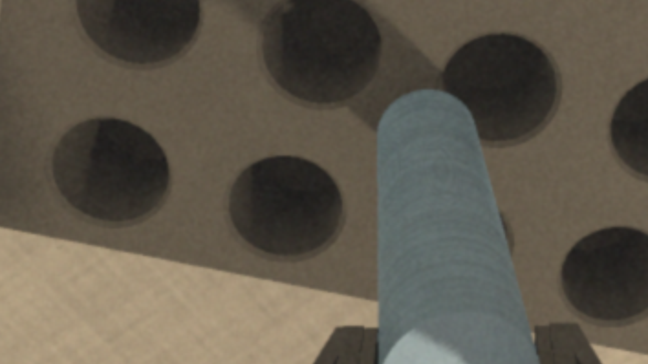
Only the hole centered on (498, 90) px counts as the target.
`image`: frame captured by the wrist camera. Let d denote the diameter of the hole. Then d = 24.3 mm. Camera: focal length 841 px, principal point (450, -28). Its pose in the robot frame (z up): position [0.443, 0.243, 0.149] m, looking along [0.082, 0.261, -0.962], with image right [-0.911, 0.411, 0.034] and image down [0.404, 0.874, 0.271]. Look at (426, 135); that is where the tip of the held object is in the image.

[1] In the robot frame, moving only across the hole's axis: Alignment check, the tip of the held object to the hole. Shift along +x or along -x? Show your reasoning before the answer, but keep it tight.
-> Move right ≈ 15.5 mm, along [-0.95, 0.31, 0.00]
Move to the far side ≈ -3.7 mm, along [0.31, 0.95, 0.00]
x: 15.5 × -0.95 + -3.7 × 0.31 = -15.9 mm
=> -x
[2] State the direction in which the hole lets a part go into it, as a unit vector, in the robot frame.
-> [0.00, 0.00, -1.00]
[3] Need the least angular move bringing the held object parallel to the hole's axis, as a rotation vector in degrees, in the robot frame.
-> [0, 3, 0]
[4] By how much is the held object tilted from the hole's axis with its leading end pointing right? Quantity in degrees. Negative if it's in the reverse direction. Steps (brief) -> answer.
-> Leading end at (426, 135)
50 mm back along its center line: (447, 291)
If it were straight, that would be at (429, 299)
The difference has a component of 19.7 px right
At about 7.18 px/mm, that's 19.7 / 7.18 = 2.7 mm
Its tail end leans asin(2.7 / 50) = 3° that way, so its leading end points left
=> -3
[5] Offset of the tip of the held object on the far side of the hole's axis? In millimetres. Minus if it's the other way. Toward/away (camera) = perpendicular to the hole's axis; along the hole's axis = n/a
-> 3.7
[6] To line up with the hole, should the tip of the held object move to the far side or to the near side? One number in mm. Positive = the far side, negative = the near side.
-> -3.7
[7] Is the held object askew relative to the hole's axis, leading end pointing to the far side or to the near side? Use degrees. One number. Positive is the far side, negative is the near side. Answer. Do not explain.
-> 1
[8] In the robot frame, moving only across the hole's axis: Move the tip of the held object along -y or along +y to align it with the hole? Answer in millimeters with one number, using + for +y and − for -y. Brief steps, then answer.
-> Move right ≈ 15.5 mm, along [-0.95, 0.31, 0.00]
Move to the far side ≈ -3.7 mm, along [0.31, 0.95, 0.00]
y: 15.5 × 0.31 + -3.7 × 0.95 = 1.3 mm
=> 1.3
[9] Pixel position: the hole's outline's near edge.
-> (493, 35)
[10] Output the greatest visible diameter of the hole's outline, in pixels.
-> 117
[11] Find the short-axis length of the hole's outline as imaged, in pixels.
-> 107
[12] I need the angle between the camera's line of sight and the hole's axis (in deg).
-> 24
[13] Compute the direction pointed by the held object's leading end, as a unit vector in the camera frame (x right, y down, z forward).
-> [-0.09, -0.25, 0.97]
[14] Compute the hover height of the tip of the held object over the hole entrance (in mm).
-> 9.3
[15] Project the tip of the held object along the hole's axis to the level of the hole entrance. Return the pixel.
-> (426, 115)
